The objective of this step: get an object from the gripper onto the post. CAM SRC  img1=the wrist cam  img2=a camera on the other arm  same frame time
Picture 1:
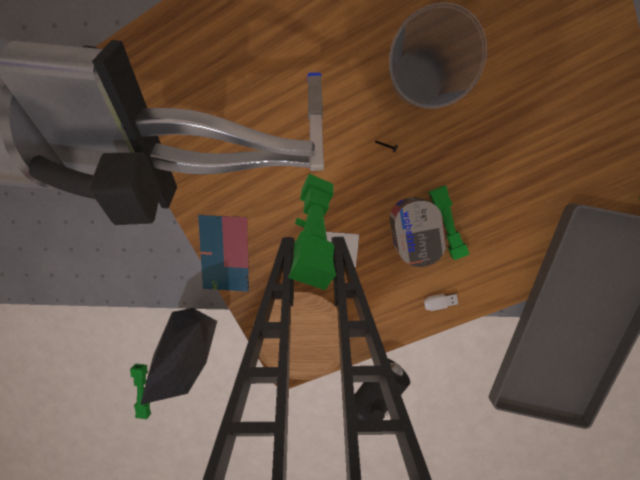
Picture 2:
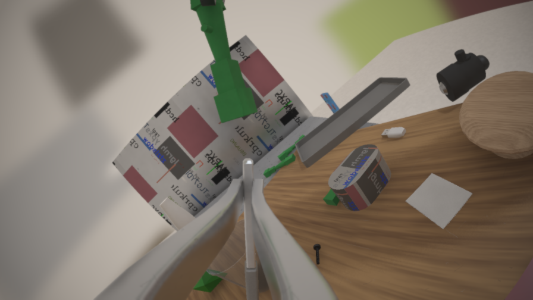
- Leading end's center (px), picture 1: [317, 186]
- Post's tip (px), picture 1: [316, 168]
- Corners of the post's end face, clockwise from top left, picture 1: [311, 167], [322, 167], [322, 170], [311, 170]
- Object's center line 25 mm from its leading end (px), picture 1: [315, 209]
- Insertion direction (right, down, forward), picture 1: [-0.01, -0.82, 0.58]
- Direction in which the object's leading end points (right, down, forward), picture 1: [0.04, -0.62, 0.78]
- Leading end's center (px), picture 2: [240, 117]
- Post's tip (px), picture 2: [247, 159]
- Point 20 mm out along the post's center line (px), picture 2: [247, 114]
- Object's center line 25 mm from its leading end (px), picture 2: [224, 64]
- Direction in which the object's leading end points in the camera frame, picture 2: [0.28, 0.94, 0.18]
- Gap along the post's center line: 18.6 mm
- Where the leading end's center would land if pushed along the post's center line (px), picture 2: [240, 159]
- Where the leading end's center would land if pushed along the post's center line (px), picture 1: [316, 164]
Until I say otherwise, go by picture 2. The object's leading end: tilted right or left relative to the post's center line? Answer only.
Right
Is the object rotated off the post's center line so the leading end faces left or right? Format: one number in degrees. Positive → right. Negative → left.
16.3
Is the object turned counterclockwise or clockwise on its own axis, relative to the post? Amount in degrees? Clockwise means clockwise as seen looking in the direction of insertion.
24.3° clockwise
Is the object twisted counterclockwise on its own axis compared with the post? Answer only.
No
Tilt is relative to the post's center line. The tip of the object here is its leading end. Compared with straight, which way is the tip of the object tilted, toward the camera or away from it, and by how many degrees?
Away from the camera, 2.7°
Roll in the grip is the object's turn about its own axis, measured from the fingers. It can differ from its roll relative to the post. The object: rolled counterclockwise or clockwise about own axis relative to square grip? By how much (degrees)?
24.7° clockwise
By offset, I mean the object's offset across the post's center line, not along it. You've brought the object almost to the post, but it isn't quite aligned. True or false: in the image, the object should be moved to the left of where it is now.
False
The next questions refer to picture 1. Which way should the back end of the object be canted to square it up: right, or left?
It should be canted right.
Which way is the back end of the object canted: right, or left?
It's canted left.
